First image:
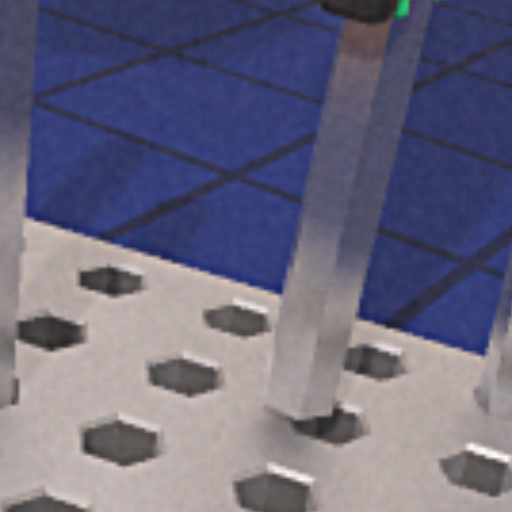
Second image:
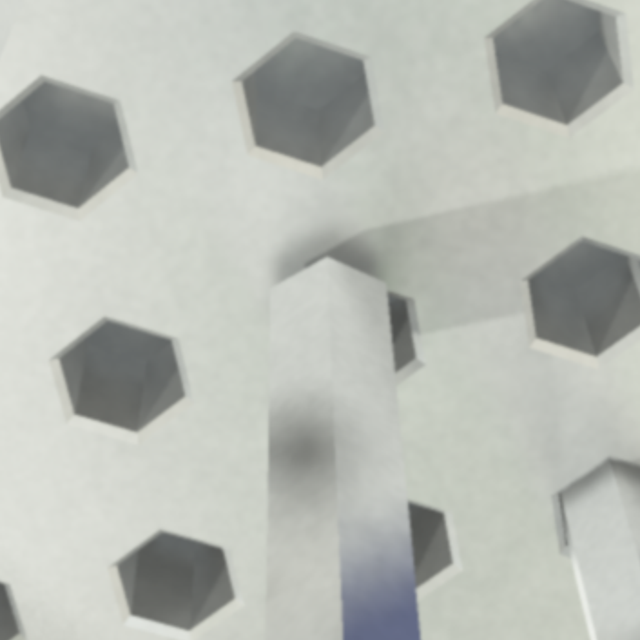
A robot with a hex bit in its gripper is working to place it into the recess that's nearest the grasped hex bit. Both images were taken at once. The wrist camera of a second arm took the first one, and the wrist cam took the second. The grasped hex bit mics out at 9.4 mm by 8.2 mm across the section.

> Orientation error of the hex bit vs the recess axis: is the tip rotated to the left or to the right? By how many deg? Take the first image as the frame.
Left, 3°
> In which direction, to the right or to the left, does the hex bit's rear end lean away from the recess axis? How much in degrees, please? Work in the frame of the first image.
Right, 3°
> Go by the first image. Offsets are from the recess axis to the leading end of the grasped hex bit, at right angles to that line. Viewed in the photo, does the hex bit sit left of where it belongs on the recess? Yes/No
Yes
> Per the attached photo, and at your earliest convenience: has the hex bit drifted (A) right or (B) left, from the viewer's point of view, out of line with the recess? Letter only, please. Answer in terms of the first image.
B
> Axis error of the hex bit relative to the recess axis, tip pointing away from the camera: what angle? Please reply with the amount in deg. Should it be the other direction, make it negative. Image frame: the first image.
+1
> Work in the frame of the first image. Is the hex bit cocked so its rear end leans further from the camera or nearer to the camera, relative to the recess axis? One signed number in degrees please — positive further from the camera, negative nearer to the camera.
-1
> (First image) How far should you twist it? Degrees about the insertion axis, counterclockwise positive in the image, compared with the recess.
+8
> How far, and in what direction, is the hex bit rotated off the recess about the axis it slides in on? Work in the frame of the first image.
8 degrees clockwise
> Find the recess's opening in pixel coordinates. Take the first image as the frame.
(328, 419)
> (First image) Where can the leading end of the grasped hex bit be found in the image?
(296, 401)
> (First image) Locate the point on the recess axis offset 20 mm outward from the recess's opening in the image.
(356, 271)
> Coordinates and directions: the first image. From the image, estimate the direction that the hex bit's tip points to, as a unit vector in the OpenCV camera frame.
[-0.18, 0.86, 0.49]
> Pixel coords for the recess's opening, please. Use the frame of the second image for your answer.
(354, 343)
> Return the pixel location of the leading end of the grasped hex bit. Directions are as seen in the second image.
(329, 310)
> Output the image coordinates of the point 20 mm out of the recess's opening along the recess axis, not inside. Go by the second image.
(366, 498)
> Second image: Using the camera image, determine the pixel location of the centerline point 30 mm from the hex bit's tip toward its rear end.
(340, 585)
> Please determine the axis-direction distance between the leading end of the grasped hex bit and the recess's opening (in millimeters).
1.8 mm
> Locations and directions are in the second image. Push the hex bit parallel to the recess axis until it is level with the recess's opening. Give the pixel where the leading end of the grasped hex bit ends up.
(328, 298)
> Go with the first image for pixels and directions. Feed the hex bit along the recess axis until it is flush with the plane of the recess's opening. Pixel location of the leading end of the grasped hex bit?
(294, 414)
